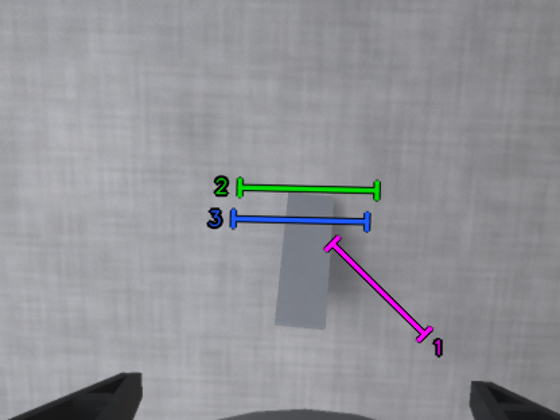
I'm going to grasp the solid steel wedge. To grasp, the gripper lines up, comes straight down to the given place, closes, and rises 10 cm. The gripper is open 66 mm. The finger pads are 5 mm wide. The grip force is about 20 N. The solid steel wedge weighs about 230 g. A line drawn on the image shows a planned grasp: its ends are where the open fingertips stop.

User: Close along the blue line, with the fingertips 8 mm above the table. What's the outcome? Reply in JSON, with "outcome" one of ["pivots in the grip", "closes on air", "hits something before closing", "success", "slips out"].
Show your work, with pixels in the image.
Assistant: Open fingertips: (233, 218) and (367, 221)
Way in: clear.
The fingers overlap it by 9 mm from their tips.
Width at the pads: 22 mm
Once gripped, the pads press on it head-on.
Weight: about 230 g
Center of mass: (304, 267), 21 mm horizontally from the middle of where it's gripped
The pads can hold that.
Answer: {"outcome": "success"}
